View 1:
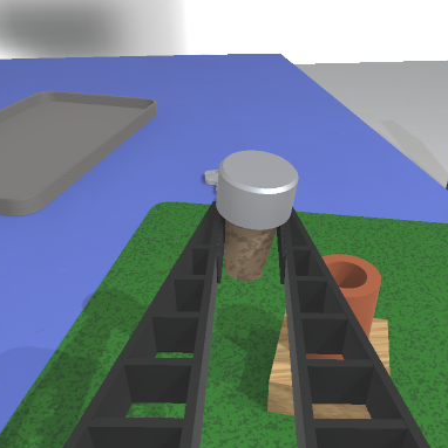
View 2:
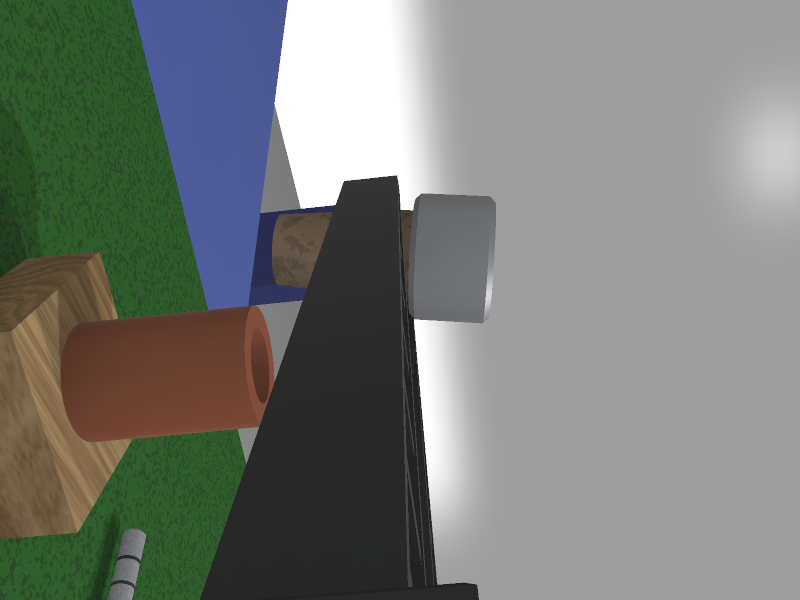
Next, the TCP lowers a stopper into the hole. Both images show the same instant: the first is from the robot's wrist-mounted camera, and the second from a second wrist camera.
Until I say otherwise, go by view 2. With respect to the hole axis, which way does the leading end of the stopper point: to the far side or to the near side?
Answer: far side
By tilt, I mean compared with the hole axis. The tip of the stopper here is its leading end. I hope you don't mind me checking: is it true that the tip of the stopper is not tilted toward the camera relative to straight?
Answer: Yes
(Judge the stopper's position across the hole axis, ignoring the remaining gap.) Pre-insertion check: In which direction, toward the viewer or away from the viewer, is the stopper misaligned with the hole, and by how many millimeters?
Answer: Toward the viewer, 34 mm
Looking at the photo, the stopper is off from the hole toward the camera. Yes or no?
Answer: Yes
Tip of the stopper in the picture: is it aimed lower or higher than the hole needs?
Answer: higher
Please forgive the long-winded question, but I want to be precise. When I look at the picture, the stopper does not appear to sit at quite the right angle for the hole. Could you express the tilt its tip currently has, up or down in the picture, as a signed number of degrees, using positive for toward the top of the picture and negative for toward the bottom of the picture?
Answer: +9°
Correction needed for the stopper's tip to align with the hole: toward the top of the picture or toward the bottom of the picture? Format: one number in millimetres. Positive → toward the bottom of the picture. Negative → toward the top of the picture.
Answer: 23
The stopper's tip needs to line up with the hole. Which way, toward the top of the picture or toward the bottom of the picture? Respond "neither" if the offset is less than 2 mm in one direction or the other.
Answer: down
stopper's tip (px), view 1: (244, 267)
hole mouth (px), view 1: (344, 274)
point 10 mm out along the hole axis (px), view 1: (347, 252)
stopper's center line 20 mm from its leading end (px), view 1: (251, 220)
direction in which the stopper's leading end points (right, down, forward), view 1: [-0.14, 0.75, 0.65]
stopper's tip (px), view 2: (280, 249)
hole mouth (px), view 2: (260, 365)
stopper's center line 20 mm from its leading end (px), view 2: (389, 255)
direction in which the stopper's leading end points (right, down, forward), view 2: [-0.99, -0.06, 0.08]
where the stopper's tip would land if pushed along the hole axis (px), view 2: (206, 257)
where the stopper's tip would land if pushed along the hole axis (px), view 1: (244, 299)
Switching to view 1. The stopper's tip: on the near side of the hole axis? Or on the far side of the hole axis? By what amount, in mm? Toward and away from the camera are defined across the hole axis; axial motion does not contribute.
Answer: 20 mm to the near side
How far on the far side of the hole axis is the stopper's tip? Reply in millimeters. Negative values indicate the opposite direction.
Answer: -20
